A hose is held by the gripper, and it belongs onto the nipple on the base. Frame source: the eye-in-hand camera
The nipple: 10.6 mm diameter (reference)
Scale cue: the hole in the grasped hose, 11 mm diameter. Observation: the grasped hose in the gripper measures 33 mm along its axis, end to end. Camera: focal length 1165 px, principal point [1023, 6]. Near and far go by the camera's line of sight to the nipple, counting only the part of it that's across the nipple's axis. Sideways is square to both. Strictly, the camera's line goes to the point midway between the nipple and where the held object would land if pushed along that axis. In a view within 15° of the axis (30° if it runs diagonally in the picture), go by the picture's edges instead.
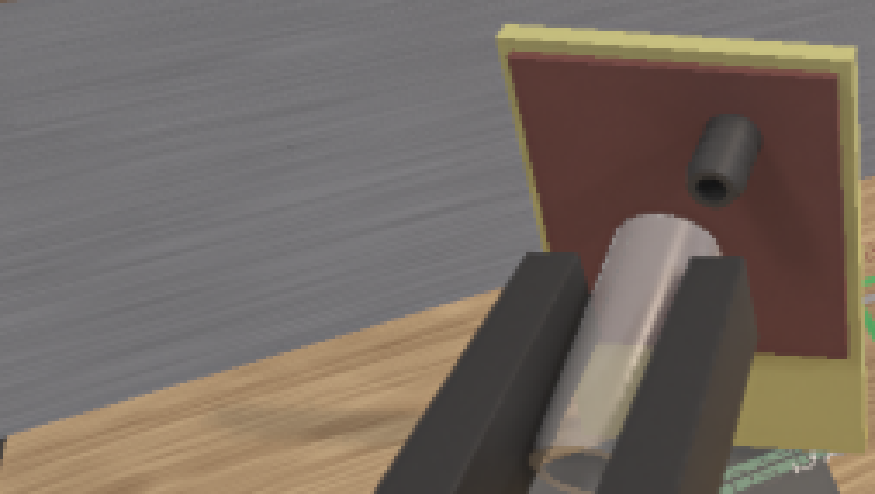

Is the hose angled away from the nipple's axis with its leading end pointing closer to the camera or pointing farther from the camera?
Closer

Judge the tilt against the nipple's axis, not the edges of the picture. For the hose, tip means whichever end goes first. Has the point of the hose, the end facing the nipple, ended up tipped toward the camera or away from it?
Toward the camera

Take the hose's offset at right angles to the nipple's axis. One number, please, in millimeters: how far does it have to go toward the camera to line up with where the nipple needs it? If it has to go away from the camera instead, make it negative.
-12.3 mm

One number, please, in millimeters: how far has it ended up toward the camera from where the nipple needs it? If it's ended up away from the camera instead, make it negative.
+12.3 mm

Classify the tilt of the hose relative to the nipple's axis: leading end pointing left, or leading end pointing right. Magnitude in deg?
4° left

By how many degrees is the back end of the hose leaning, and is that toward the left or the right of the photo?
4°, toward the right.

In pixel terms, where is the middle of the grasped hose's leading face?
[669, 244]

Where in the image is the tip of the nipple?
[711, 189]

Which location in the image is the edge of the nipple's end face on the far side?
[704, 206]

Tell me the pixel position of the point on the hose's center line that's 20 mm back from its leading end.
[624, 372]

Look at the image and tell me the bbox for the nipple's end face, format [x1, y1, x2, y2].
[686, 170, 736, 208]

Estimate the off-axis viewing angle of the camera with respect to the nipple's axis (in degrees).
44

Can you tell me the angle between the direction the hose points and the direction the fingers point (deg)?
12

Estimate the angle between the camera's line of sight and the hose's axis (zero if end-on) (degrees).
58

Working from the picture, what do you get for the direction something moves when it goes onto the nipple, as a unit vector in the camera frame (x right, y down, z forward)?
[0.04, -0.52, 0.85]

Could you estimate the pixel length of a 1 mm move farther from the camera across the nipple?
4.5

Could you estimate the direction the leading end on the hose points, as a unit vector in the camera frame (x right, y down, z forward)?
[0.07, -0.69, 0.72]

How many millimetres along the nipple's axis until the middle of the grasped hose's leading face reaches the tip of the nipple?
26.1 mm

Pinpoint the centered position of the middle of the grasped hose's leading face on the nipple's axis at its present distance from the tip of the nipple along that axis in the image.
[664, 305]

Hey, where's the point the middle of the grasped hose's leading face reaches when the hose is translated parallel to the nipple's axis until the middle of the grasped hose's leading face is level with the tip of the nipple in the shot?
[717, 131]
